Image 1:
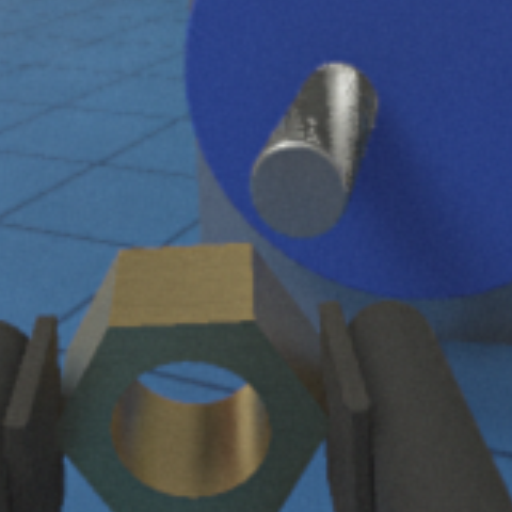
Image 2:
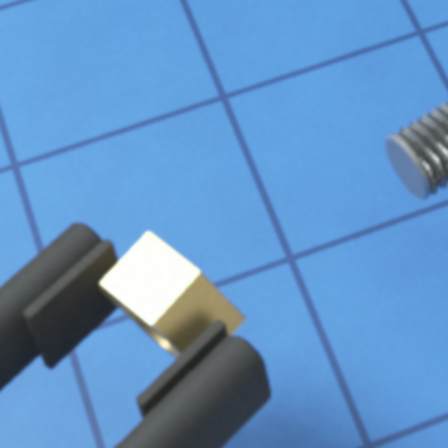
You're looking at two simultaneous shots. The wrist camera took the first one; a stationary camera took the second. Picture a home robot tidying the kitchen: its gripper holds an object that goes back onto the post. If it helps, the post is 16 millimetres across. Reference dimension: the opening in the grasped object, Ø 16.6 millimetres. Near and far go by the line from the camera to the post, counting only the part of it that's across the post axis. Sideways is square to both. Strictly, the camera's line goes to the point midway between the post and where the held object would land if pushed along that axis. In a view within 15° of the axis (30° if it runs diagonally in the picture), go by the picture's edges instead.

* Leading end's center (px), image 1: (194, 342)
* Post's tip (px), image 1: (297, 191)
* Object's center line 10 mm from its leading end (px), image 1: (191, 405)
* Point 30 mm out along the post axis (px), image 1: (261, 270)
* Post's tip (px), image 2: (405, 168)
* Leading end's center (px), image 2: (195, 278)
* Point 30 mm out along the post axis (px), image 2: (283, 242)
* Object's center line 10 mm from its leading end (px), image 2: (161, 316)
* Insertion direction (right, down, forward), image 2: [0.79, -0.47, 0.38]
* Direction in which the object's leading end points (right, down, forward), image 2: [0.63, -0.71, 0.31]
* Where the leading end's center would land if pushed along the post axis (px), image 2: (393, 158)
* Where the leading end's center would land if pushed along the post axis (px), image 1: (270, 197)
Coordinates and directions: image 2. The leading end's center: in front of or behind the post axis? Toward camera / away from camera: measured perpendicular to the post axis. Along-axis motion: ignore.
Behind
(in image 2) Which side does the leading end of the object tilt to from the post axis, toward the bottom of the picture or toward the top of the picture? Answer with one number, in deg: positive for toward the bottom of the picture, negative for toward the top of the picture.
-16.6
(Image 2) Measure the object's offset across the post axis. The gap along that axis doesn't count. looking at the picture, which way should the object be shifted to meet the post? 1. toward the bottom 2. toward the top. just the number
1
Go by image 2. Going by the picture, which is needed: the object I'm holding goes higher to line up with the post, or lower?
lower
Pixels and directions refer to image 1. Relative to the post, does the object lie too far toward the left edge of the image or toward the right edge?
It lies too far toward the left edge.
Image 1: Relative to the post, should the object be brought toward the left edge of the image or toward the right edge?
It should be brought toward the right edge.
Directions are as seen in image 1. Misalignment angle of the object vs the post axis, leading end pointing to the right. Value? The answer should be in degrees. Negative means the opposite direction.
-16.2
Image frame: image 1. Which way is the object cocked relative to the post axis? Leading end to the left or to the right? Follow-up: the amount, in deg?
16.2° left
